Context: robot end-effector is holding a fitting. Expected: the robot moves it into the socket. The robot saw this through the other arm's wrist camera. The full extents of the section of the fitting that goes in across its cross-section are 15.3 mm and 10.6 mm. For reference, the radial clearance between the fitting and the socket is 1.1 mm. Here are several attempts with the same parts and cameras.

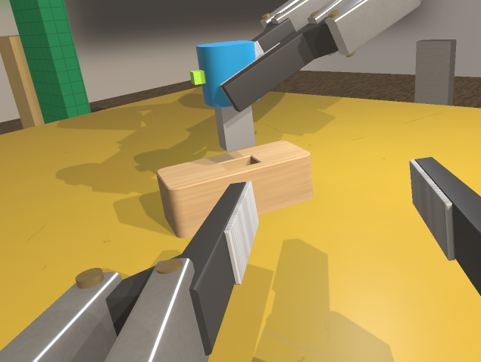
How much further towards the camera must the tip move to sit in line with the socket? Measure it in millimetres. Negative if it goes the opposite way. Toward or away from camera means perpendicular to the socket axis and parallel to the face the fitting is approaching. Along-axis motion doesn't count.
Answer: 0

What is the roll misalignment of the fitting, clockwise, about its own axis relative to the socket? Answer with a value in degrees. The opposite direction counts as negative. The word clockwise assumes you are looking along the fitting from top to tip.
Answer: 0
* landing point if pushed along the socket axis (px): (239, 162)

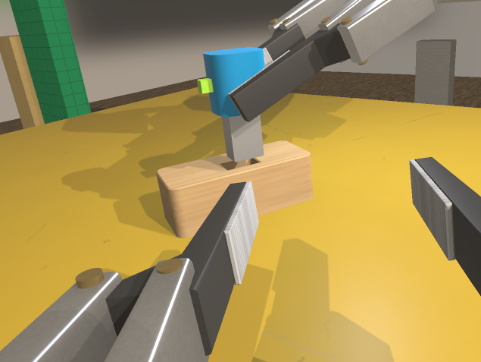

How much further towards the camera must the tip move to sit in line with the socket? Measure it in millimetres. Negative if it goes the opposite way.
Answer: -8

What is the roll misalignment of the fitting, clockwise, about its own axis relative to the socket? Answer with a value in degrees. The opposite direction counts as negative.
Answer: 0
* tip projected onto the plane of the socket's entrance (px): (246, 167)

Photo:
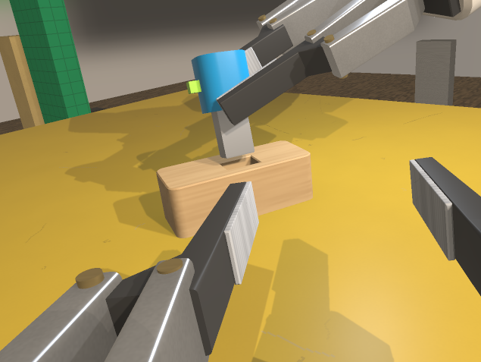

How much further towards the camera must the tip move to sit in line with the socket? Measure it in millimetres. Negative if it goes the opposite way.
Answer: 2

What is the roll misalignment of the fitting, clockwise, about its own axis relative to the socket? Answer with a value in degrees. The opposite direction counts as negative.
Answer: 1
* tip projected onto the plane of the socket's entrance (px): (238, 161)
